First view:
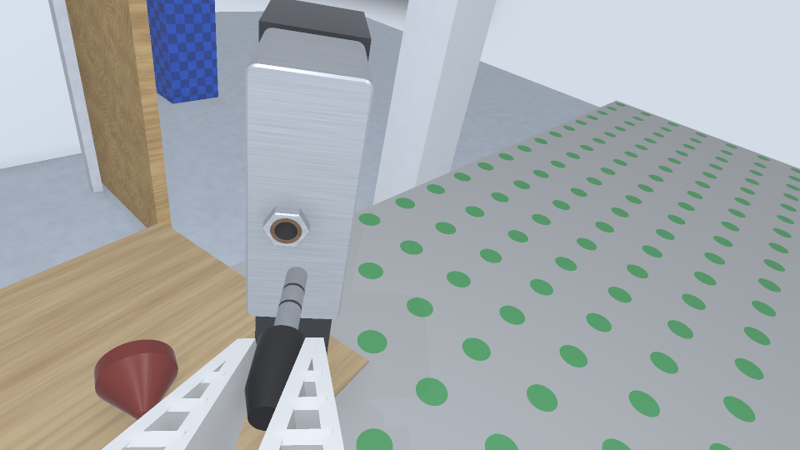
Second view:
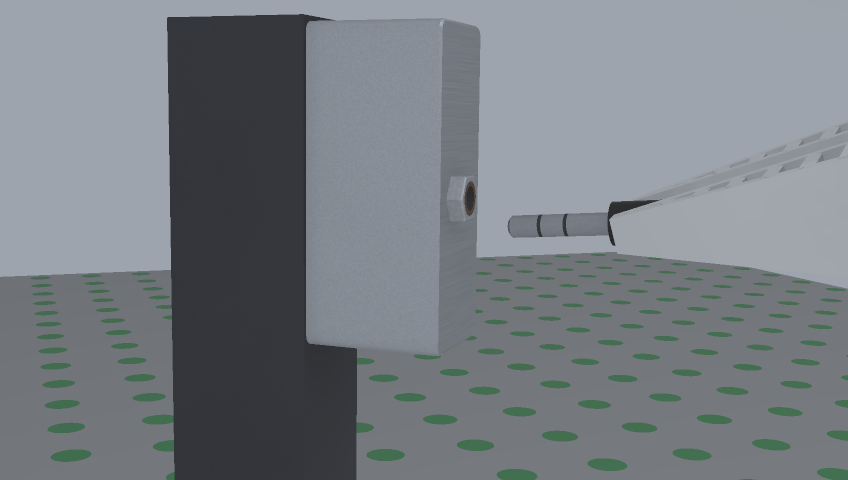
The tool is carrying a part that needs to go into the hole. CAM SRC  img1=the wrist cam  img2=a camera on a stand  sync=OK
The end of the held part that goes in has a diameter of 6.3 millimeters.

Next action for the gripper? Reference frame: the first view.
Swing the part's back end 4.1 degrees to the right and 4.7 degrees away from the viewer, pivoting on its tip. Shift the part 4.9 mm to the left and 7.8 mm toward the viewer. Then slide it straight in.
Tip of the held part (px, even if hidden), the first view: (297, 273)
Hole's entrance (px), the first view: (286, 231)
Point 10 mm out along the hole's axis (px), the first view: (283, 250)
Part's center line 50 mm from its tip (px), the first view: (268, 410)
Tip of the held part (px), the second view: (510, 226)
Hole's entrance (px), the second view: (470, 198)
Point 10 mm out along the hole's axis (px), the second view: (504, 199)
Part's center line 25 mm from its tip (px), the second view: (595, 224)
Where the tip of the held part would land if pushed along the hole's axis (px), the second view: (474, 224)
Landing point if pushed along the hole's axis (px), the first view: (299, 251)
